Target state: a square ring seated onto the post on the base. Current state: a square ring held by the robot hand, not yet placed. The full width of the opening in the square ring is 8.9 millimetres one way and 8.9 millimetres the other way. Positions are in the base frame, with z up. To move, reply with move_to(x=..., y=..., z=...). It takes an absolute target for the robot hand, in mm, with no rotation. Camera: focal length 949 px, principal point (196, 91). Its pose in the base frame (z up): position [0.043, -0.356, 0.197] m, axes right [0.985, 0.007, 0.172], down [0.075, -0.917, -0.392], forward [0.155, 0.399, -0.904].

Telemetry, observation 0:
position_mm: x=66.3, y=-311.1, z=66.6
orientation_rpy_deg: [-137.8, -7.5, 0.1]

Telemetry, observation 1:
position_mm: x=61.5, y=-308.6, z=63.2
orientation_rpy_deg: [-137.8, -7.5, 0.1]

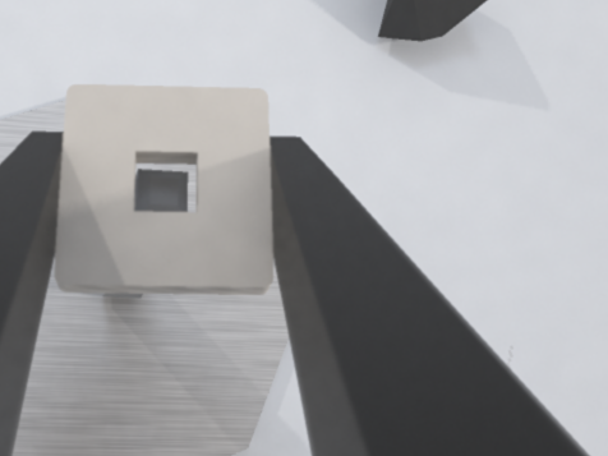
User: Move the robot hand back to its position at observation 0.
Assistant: move_to(x=66.3, y=-311.1, z=66.6)
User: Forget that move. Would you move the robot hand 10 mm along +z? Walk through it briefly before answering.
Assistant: Now at x=61.5, y=-308.6, z=63.2
Move by x=0.0, y=0.0, z=10.0
x: 61.5 + 0.0 = 61.5
y: -308.6 + 0.0 = -308.6
z: 63.2 + 10.0 = 73.2
Answer: move_to(x=61.5, y=-308.6, z=73.2)
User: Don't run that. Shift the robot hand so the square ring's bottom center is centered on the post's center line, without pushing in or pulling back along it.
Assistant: move_to(x=61.6, y=-307.6, z=63.2)
